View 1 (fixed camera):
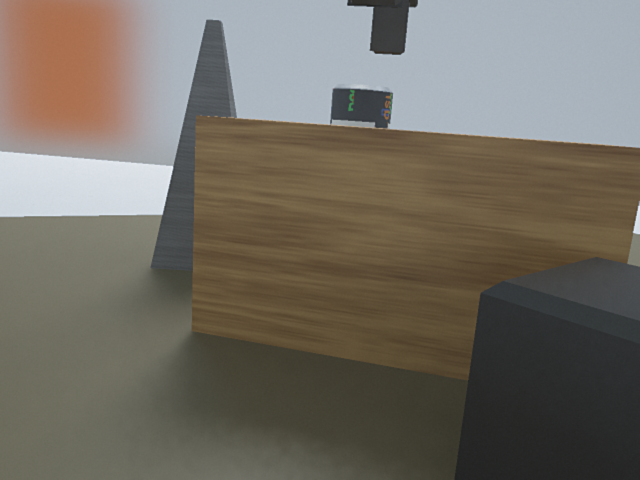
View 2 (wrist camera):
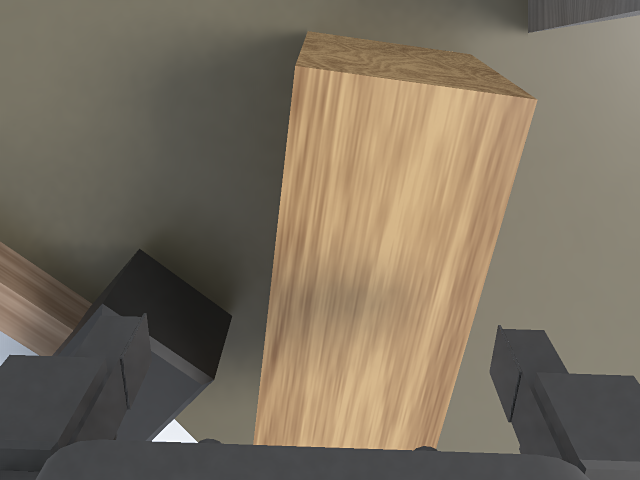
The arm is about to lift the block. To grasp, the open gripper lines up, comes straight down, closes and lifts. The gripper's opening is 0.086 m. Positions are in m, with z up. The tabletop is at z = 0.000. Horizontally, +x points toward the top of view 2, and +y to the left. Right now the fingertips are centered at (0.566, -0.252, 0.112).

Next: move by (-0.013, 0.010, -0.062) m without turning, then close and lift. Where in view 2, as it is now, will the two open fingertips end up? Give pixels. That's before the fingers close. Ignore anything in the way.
(175, 267) and (417, 275)

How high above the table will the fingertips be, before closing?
0.050 m

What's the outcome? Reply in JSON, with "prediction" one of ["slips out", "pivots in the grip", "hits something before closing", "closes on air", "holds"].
{"prediction": "hits something before closing"}
